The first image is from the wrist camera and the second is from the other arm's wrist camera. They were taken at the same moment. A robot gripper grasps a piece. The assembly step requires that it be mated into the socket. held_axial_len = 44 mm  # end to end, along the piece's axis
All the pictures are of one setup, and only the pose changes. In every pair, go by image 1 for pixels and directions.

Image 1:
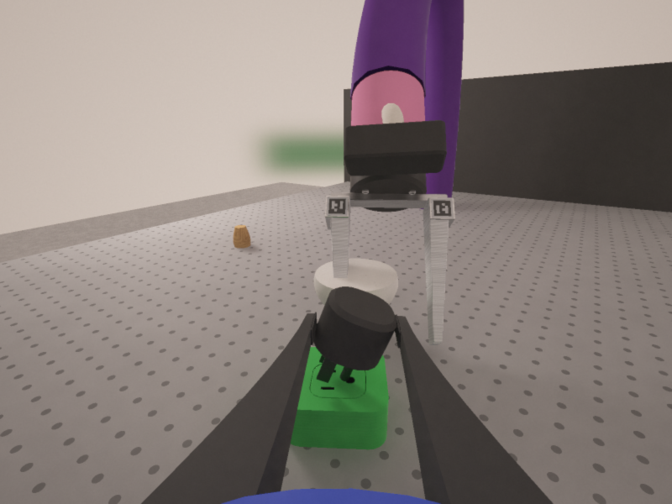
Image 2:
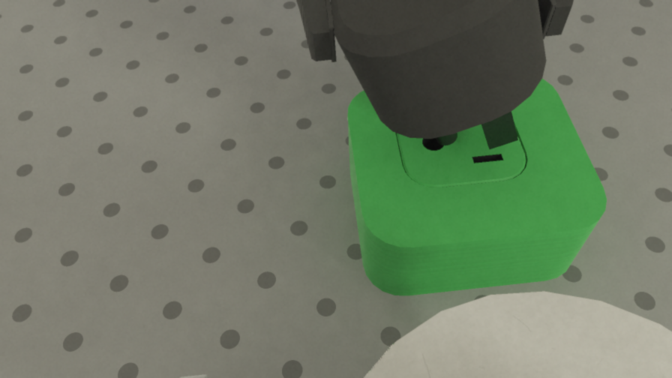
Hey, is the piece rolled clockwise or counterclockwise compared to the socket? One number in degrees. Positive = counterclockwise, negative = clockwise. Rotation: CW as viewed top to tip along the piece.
0.0

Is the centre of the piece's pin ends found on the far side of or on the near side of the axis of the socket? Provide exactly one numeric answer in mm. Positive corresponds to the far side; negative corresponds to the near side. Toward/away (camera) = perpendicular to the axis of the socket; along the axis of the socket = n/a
0.2
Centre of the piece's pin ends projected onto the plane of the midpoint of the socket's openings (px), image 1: (332, 379)

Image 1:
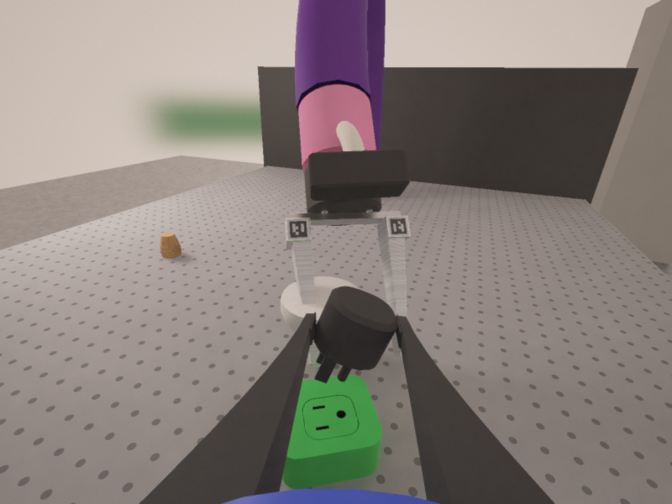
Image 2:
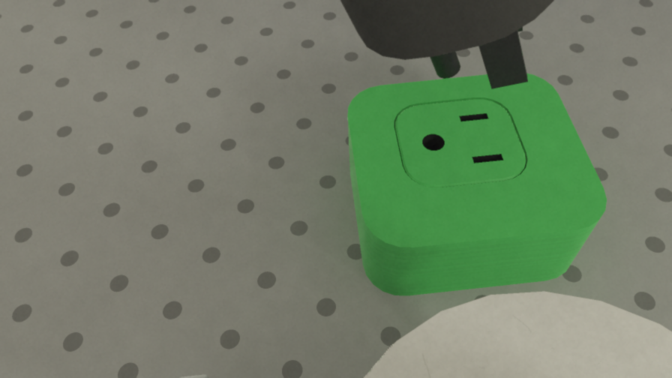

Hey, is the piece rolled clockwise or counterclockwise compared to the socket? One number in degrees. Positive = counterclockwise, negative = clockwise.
-12.6

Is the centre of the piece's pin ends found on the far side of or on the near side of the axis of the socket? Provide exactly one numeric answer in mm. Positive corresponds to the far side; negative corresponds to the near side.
3.0
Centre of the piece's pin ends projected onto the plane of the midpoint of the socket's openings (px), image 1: (329, 411)
